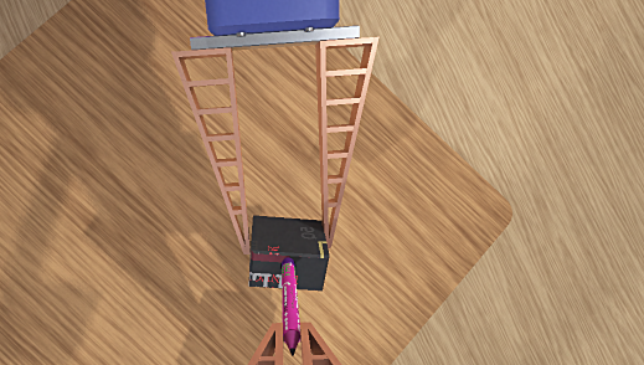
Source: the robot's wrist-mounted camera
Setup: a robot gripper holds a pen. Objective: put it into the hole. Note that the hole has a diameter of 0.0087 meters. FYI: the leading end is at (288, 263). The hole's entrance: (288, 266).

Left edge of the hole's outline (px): (280, 266)
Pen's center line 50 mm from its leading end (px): (289, 299)
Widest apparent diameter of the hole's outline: 15 px
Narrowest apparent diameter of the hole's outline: 13 px
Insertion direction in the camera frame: [-0.02, -0.57, 0.82]
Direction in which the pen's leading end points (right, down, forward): [0.01, -0.33, 0.94]
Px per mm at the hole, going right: 1.8
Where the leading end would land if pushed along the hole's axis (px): (287, 262)
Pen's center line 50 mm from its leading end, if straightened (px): (292, 323)

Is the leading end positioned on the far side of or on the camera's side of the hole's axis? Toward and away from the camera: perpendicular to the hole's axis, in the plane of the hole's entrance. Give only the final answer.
Camera's side

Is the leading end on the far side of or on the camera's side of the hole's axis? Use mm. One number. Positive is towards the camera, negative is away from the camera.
3

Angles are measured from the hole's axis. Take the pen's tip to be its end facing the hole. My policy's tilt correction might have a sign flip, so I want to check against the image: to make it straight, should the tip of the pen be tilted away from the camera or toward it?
The tip should be tilted toward the camera.

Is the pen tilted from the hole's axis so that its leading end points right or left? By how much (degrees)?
Right, 1°

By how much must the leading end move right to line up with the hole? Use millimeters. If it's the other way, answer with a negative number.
0
